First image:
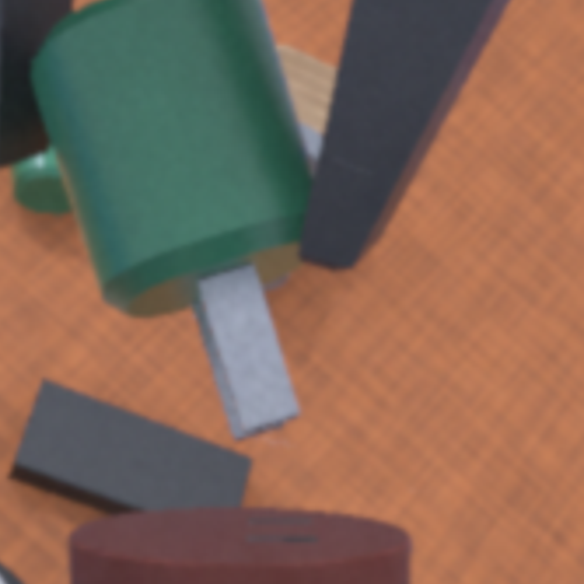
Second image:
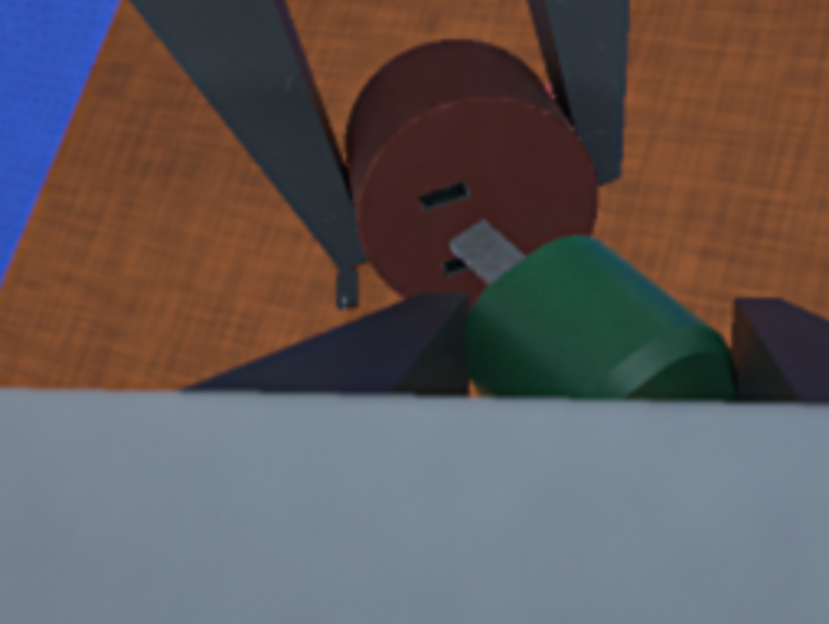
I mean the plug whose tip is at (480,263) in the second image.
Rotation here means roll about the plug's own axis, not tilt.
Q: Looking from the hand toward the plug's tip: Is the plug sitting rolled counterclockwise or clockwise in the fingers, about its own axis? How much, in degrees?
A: Counterclockwise, 18 degrees
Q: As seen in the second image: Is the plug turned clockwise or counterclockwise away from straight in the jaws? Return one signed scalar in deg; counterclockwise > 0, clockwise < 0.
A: 18
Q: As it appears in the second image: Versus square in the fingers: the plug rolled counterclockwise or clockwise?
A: Counterclockwise
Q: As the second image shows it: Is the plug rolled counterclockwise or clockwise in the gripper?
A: Counterclockwise
